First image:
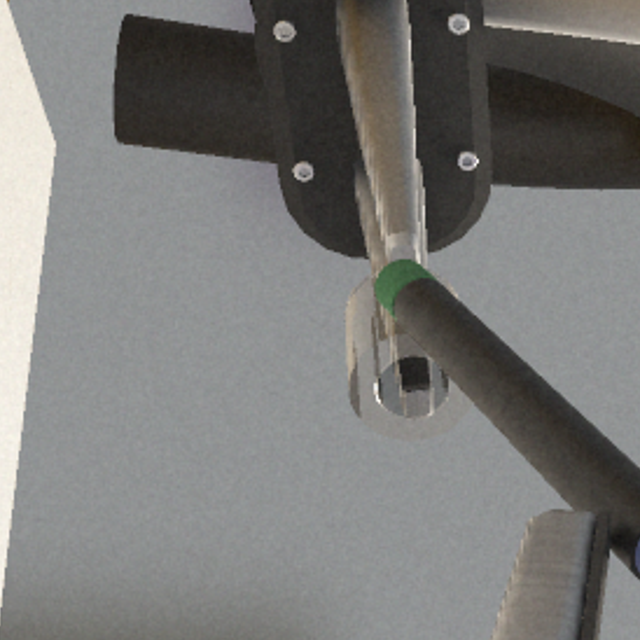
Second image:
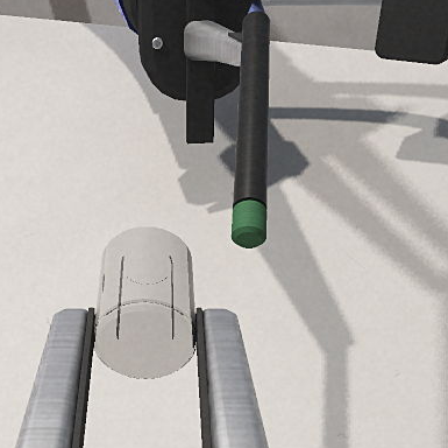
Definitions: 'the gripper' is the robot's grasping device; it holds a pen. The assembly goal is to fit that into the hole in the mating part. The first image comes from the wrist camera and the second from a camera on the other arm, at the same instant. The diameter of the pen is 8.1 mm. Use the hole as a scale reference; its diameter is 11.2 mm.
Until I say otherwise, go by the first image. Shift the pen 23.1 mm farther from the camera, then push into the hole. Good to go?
No. Tilt the pen's back end 16° left and 6° farther from the camera, pivoting on its leading end. Then make that move, and push it straight in.
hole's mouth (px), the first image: [413, 388]
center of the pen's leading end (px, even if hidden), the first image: [400, 283]
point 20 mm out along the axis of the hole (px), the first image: [421, 458]
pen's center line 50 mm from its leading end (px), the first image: [538, 421]
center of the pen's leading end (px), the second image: [248, 240]
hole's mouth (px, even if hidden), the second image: [146, 263]
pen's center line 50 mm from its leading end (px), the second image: [253, 93]
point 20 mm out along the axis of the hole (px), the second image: [148, 211]
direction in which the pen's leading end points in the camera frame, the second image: [-0.10, 0.81, -0.58]
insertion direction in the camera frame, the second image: [0.00, 0.63, -0.78]
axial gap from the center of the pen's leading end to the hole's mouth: 9.1 mm
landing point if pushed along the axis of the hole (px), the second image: [252, 265]
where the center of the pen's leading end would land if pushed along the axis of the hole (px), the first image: [396, 256]

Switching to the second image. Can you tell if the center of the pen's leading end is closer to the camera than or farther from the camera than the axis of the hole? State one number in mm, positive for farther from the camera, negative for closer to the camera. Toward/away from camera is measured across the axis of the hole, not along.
2.6
